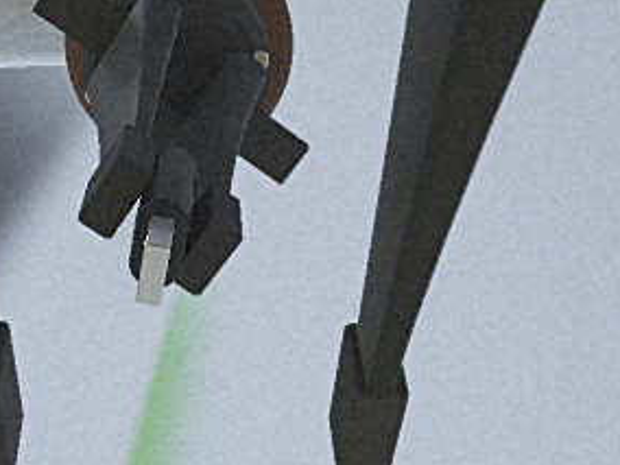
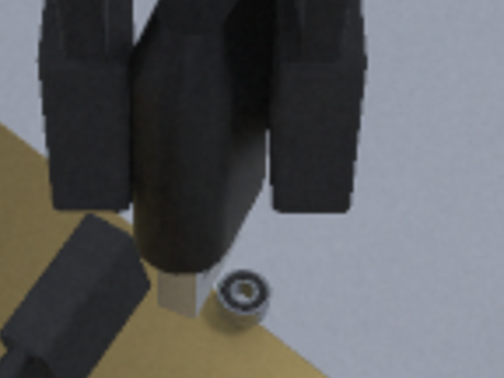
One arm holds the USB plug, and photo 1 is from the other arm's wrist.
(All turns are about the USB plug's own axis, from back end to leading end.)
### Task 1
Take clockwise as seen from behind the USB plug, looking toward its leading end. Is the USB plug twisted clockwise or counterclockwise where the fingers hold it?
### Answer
clockwise
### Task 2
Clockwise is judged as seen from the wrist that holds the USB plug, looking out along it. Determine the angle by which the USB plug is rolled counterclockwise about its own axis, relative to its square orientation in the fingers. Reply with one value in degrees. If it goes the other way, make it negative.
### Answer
-25
